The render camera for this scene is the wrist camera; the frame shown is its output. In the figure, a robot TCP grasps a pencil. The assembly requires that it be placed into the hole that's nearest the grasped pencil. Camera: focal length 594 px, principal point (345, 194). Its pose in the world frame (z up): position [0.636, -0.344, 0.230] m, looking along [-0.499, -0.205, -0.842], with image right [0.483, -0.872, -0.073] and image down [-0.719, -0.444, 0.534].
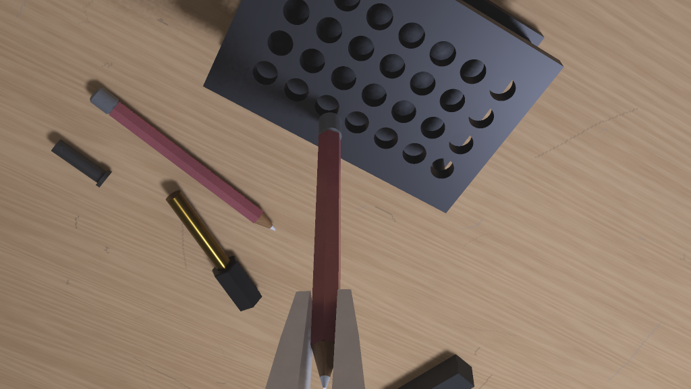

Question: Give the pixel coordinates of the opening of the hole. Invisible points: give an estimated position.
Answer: (327, 106)

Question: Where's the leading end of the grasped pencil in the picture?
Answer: (330, 119)

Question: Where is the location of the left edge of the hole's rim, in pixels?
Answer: (315, 103)

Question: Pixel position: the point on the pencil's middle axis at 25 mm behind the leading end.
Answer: (329, 169)

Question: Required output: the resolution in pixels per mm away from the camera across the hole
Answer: 2.6

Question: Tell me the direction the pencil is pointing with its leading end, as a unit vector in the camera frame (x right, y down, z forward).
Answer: [0.00, -0.74, 0.68]

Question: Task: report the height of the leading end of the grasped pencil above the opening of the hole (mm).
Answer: 2.8 mm

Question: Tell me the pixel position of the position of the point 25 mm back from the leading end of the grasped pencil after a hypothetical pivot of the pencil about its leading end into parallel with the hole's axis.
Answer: (322, 153)

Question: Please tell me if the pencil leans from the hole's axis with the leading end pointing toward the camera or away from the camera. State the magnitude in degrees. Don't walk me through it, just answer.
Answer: Toward, 14 degrees

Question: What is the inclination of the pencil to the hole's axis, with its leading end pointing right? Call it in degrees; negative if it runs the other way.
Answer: -7

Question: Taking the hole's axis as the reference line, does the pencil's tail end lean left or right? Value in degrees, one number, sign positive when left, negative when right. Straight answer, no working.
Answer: -7

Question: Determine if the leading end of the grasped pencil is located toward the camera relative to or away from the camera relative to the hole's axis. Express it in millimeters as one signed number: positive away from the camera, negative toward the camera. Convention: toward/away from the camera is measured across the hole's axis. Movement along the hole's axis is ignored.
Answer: 3.3

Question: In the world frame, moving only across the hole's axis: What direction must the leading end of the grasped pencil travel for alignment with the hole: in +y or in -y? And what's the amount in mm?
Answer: +y, 3.0 mm

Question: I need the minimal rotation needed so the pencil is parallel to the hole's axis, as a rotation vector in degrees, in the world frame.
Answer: [-11, 11, 0]

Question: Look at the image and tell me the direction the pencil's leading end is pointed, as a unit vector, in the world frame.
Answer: [0.19, 0.19, -0.96]

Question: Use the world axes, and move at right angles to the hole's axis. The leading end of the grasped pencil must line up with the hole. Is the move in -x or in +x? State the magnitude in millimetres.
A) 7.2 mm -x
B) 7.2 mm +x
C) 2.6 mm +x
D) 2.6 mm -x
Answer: C
